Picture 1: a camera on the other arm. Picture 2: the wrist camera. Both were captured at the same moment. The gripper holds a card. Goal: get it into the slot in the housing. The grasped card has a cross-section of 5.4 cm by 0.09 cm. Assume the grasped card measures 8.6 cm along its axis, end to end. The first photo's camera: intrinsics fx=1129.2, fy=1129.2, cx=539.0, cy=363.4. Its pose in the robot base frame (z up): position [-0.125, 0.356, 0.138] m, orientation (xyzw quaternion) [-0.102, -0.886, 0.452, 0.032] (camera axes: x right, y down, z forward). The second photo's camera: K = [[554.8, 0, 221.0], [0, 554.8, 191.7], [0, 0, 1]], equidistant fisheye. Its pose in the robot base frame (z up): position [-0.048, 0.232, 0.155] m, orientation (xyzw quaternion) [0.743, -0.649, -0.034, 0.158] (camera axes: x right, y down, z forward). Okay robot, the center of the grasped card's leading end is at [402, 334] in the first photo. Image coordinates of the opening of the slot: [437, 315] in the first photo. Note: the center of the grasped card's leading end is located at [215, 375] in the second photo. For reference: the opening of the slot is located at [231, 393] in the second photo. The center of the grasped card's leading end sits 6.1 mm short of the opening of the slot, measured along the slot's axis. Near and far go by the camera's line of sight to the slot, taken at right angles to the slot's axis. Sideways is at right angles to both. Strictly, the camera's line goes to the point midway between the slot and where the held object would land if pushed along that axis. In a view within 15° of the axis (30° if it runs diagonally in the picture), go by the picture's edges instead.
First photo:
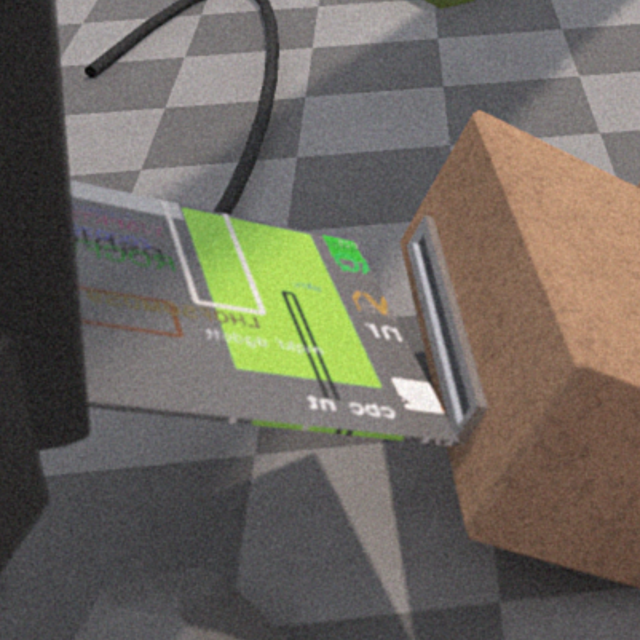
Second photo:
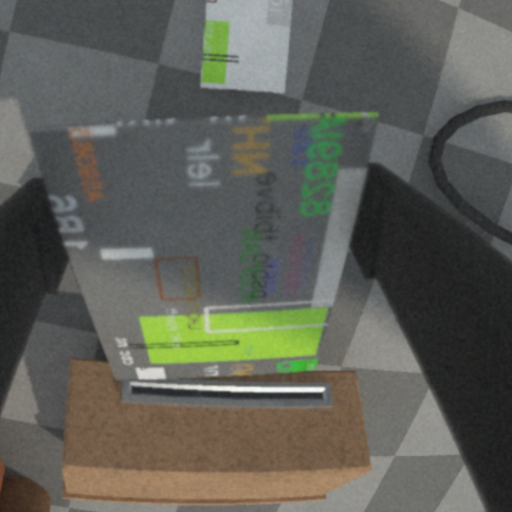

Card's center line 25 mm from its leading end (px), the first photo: [258, 310]
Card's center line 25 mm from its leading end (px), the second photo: [212, 329]
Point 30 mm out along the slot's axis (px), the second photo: [261, 349]
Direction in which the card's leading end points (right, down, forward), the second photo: [0.01, 0.70, 0.71]
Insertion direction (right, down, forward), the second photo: [-0.21, 0.64, 0.74]
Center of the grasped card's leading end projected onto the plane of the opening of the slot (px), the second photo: [210, 383]
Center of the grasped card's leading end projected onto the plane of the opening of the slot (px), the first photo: [434, 346]
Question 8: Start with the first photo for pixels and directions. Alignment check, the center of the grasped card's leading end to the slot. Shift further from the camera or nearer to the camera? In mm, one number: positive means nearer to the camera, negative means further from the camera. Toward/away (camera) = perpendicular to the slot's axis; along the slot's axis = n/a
-4
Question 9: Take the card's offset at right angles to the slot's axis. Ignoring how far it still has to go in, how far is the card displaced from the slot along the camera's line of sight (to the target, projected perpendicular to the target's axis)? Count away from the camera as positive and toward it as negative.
-4 mm
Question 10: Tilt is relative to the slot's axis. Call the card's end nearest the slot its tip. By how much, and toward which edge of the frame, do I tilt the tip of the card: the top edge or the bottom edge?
9° toward the bottom edge
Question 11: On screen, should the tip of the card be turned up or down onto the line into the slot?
down
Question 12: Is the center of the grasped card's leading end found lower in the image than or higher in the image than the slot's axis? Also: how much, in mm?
5 mm lower
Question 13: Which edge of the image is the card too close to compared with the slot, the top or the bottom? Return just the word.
bottom
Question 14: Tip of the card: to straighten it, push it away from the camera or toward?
Toward
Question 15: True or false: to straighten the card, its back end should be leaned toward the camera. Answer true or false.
false
